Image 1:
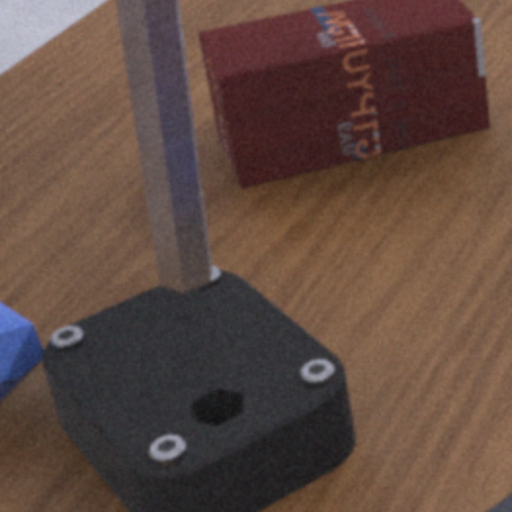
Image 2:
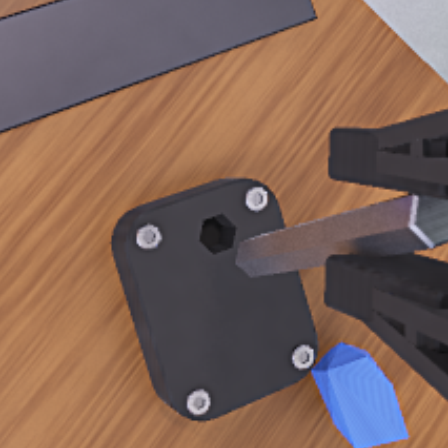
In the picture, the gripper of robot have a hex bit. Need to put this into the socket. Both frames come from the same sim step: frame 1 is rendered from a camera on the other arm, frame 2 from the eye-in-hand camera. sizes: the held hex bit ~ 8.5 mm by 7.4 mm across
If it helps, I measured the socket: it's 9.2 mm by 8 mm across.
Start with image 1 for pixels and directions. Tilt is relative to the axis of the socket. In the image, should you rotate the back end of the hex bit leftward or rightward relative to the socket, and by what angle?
Leftward, 4°

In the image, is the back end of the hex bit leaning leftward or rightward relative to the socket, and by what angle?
Rightward, 4°

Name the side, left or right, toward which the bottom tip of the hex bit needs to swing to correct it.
right

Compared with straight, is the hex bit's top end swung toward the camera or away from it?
The top end is swung toward the camera.

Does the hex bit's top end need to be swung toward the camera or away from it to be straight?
The top end needs to be swung away from the camera.

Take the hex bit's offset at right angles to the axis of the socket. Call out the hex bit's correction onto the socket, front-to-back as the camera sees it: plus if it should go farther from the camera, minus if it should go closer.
-3.4 mm

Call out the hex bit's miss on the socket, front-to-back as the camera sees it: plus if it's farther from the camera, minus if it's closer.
+3.4 mm

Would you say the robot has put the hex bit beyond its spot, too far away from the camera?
Yes
